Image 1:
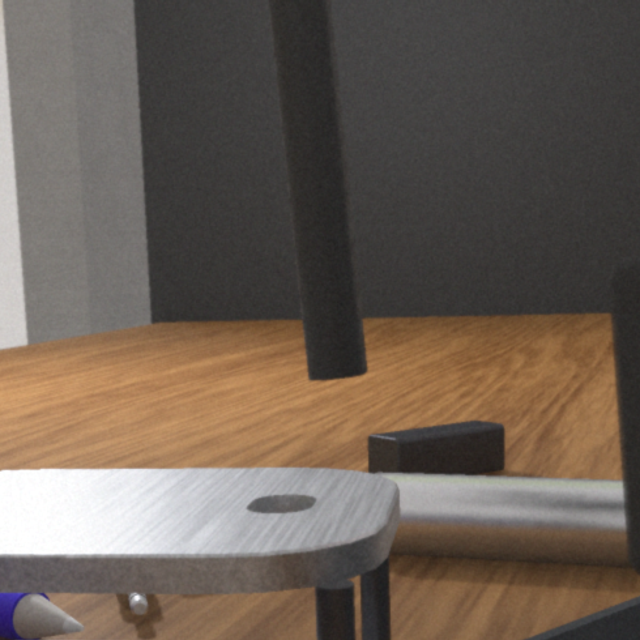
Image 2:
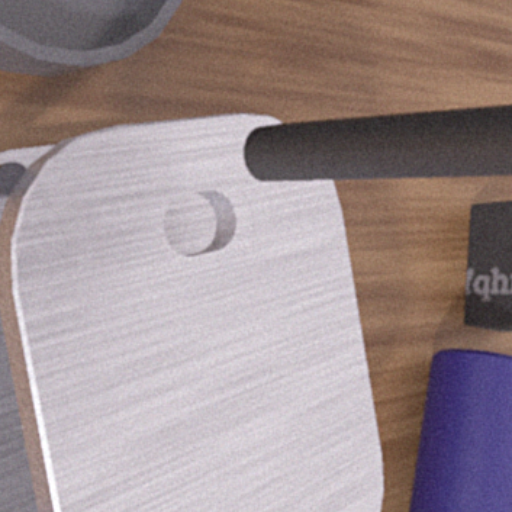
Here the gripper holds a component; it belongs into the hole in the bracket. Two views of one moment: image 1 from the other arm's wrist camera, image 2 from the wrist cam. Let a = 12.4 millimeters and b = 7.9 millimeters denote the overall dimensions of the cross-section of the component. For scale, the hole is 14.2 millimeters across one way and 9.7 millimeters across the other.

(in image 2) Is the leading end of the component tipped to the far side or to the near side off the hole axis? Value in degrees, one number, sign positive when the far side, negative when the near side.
0

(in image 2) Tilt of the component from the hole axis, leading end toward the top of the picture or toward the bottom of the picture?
Up

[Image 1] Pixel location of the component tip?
(338,375)

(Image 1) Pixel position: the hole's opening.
(281,503)

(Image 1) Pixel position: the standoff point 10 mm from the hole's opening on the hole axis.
(279,436)

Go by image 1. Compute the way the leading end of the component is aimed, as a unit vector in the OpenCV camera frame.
[0.11, 0.98, 0.18]

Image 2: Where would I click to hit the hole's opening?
(201,222)

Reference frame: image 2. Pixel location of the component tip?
(276,152)

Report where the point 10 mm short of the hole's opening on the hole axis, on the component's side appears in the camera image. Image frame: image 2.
(243,218)

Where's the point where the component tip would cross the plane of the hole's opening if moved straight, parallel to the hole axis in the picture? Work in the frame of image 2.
(194,165)

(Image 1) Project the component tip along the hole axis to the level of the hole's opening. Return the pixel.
(342,504)
